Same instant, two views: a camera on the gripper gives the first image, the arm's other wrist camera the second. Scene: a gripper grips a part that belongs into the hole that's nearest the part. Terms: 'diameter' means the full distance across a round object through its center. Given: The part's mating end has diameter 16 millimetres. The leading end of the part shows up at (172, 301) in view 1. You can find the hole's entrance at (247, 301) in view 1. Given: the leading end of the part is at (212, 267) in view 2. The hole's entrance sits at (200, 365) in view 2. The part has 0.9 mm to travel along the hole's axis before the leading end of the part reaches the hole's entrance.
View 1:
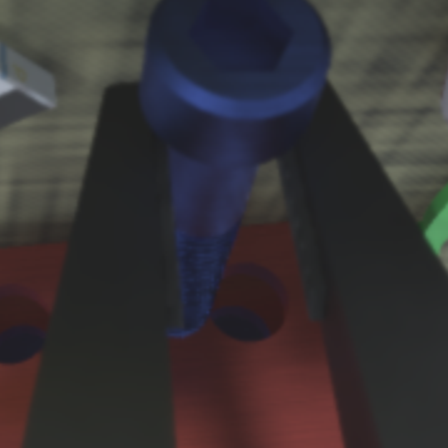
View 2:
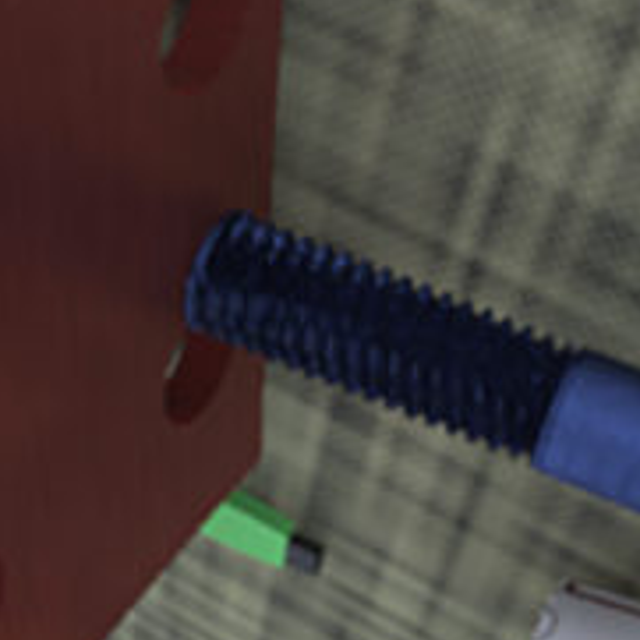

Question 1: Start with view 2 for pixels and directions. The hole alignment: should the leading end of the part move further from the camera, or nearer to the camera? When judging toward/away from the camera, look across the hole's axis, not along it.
further
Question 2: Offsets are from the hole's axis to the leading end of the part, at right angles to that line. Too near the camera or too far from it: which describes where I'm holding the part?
Too near the camera.
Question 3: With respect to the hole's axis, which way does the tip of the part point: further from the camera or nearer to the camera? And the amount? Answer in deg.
6 degrees nearer
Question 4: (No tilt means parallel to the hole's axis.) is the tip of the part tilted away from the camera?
no
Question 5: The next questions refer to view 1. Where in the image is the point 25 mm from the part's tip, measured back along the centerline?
(186, 247)
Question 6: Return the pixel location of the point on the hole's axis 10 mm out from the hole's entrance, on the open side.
(252, 285)
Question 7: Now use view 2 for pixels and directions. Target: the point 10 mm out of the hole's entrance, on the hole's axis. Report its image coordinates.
(267, 394)
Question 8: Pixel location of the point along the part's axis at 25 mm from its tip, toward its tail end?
(401, 344)
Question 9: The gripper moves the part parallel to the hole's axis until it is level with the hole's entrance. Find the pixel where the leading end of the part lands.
(206, 265)
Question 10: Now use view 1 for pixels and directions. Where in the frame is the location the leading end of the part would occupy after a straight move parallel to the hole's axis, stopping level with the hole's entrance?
(172, 302)
